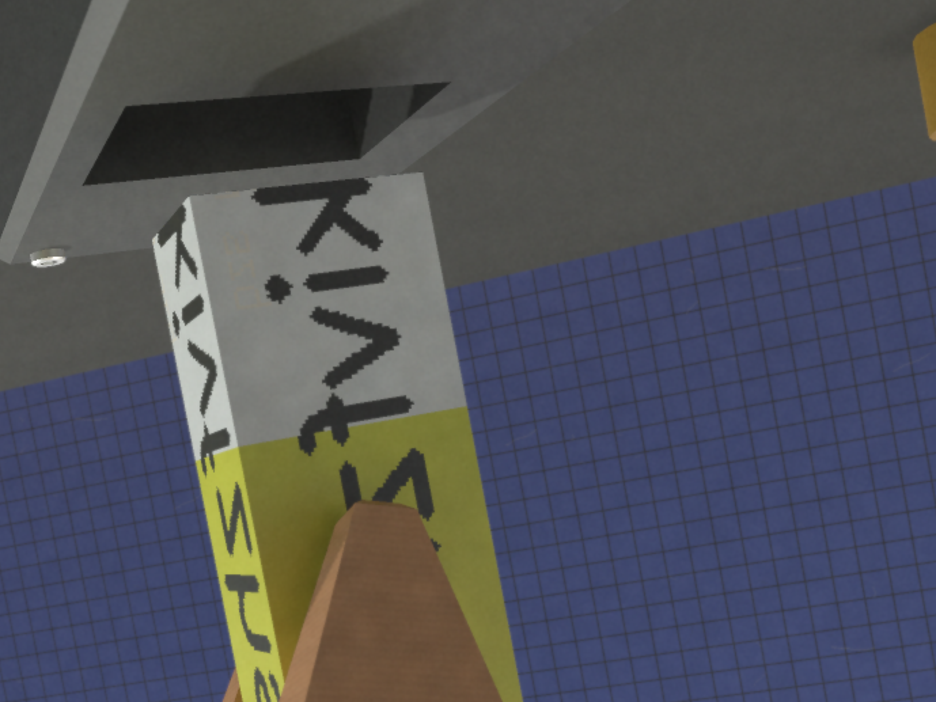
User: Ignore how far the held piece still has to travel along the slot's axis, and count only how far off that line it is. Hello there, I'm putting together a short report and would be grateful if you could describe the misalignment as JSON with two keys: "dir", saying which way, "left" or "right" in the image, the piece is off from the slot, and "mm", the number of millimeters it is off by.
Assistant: {"dir": "right", "mm": 1.1}
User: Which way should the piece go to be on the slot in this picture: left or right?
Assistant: left
